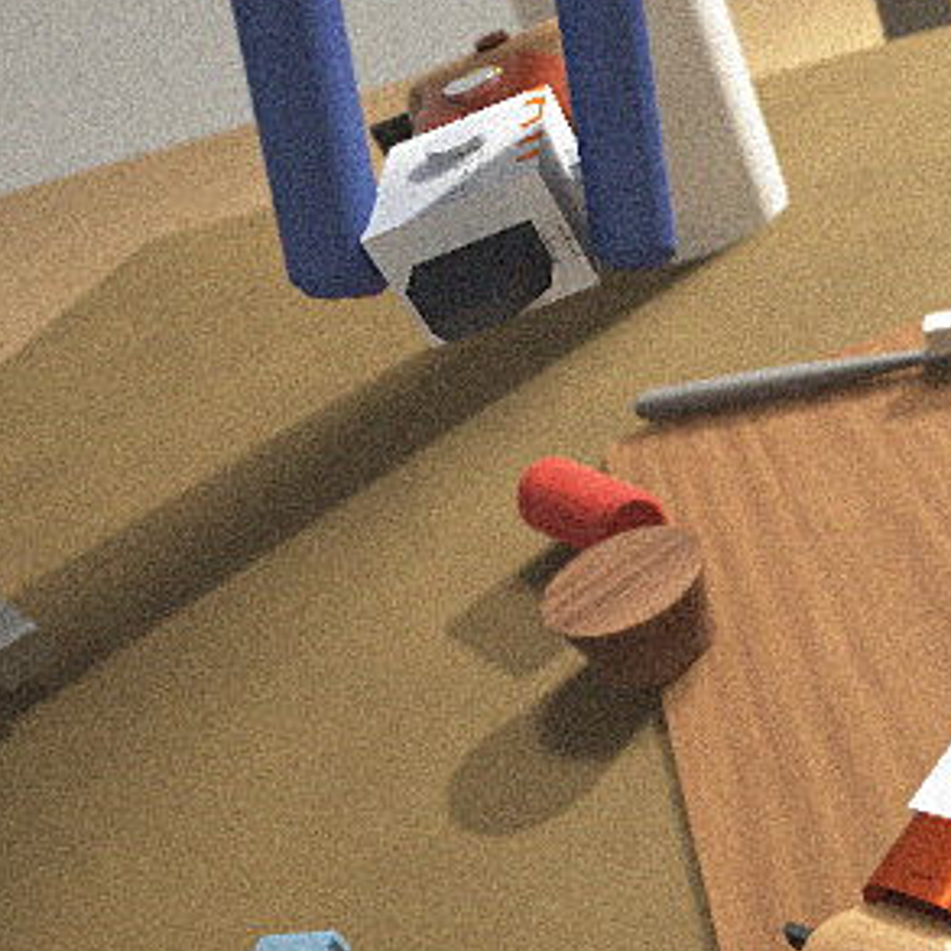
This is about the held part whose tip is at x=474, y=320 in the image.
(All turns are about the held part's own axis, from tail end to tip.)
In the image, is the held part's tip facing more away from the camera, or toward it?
toward
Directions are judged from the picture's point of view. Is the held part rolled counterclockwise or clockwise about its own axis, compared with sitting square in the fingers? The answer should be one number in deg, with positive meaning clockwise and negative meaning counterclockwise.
-17
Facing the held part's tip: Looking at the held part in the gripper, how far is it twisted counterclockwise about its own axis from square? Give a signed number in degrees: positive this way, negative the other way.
17
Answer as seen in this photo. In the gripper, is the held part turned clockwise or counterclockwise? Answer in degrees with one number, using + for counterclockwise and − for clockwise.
17
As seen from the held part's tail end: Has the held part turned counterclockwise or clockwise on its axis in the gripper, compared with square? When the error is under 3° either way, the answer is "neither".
clockwise
